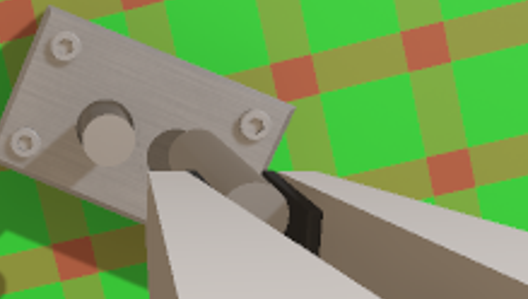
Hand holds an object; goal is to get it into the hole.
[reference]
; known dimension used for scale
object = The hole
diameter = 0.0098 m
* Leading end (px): (196, 156)
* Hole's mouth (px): (175, 157)
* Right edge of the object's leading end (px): (224, 156)
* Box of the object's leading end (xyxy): [168, 129, 224, 183]
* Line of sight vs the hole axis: 9.8°
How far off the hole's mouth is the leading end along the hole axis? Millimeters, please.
Hard to tell when looking along the axis: probably 21 to 39 mm. A side view would settle it.
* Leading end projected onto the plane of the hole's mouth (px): (176, 134)
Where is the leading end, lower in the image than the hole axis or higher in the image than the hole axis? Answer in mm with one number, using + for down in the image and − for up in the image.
-4
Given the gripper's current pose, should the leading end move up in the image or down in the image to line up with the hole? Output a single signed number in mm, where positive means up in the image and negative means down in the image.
-4
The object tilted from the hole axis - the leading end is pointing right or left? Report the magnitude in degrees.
Left, 5.1°
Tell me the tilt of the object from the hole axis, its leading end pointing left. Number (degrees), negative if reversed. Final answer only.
+5.1
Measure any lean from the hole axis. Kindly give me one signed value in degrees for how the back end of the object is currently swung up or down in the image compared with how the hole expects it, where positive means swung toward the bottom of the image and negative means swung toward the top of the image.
+5.1°
